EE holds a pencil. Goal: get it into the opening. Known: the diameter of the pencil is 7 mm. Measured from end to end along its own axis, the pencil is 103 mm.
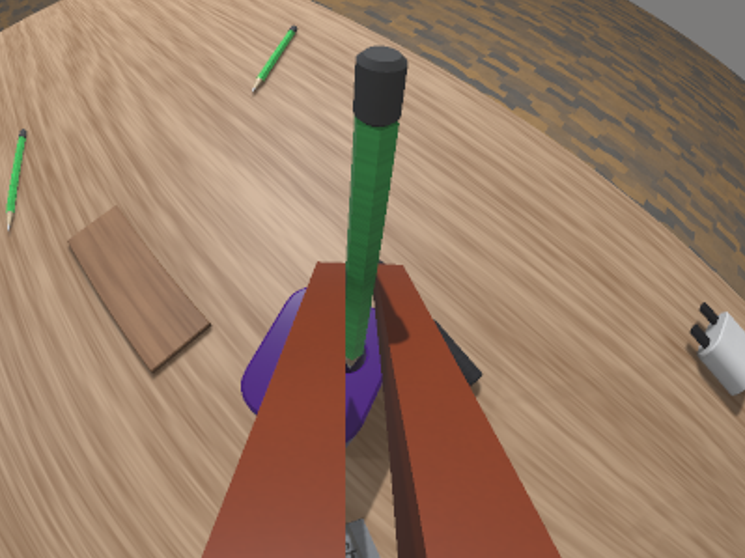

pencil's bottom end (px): x=349, y=367
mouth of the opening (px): x=346, y=353
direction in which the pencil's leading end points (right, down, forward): [-0.03, 0.68, 0.73]
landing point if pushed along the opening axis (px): x=347, y=375
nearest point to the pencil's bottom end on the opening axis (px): x=347, y=344
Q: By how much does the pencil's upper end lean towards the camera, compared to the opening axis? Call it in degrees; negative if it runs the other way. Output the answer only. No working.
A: -6
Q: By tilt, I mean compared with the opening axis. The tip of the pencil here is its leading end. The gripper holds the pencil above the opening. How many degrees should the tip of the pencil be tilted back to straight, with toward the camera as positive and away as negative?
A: -6°
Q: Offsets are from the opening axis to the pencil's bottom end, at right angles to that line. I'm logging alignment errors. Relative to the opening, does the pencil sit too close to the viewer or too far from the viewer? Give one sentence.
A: It sits too close to the viewer.
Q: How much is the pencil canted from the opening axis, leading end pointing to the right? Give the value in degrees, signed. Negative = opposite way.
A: 3
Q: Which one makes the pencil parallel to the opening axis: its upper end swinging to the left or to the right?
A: right
